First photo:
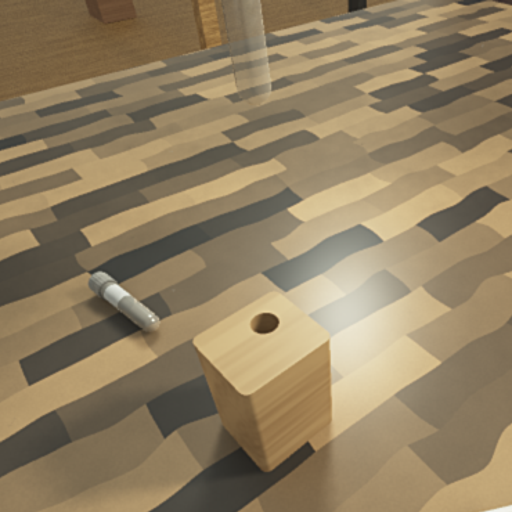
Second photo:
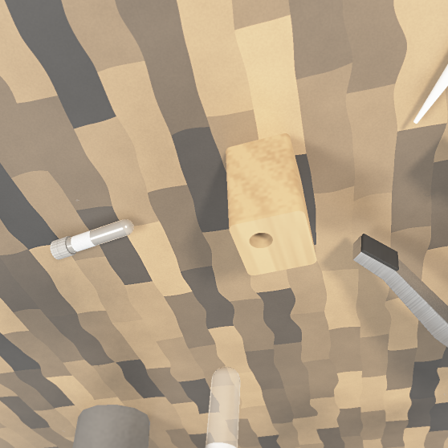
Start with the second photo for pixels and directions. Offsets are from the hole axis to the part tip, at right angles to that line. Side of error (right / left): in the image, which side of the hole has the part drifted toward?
Left
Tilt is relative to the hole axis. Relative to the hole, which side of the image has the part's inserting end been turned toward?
Right
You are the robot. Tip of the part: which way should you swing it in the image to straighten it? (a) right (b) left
b
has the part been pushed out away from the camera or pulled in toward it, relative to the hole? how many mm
pulled in toward the camera, 12 mm
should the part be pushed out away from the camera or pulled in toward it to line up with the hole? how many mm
pushed out away from the camera, 12 mm
